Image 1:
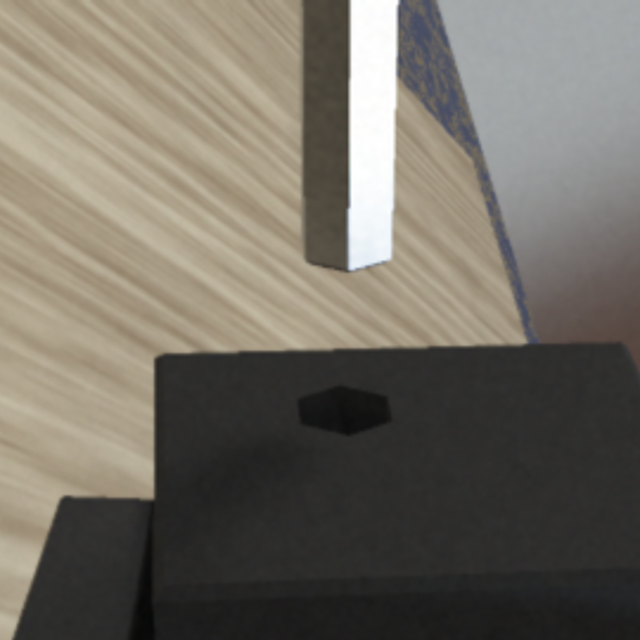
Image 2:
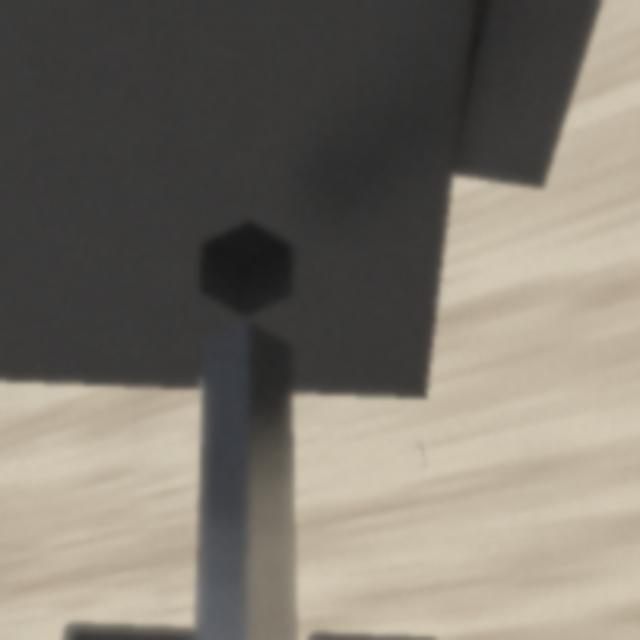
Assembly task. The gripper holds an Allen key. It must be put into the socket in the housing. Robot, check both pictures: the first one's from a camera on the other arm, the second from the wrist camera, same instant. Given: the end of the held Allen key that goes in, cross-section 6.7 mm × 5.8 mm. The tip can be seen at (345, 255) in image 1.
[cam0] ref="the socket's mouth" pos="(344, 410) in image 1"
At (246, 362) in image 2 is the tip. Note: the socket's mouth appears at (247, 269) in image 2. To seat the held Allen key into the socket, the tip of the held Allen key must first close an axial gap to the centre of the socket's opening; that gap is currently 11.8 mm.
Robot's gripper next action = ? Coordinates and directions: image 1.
It's lined up and straight, so guide it straight in.
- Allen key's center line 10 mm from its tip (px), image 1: (346, 109)
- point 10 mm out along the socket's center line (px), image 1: (345, 280)
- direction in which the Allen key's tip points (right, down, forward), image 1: [-0.03, 0.81, 0.59]
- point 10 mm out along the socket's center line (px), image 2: (246, 347)
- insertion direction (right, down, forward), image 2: [0.02, -0.69, 0.72]
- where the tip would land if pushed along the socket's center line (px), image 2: (247, 269)
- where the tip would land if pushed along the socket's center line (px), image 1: (344, 410)
